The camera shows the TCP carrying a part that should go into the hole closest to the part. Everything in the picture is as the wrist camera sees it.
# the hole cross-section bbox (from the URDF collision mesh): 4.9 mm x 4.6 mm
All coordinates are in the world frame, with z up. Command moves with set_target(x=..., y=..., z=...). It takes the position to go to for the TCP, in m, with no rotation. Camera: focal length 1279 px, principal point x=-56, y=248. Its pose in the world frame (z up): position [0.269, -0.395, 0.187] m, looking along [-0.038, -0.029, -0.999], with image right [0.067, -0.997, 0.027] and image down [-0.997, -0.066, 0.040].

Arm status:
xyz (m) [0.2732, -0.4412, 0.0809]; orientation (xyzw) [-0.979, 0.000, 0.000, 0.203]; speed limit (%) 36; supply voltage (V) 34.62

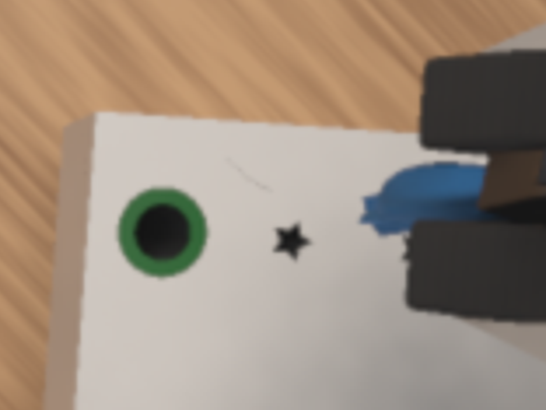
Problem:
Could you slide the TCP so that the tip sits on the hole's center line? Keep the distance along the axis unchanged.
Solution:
set_target(x=0.2696, y=-0.4400, z=0.0809)
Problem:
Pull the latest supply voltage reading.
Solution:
34.62 V
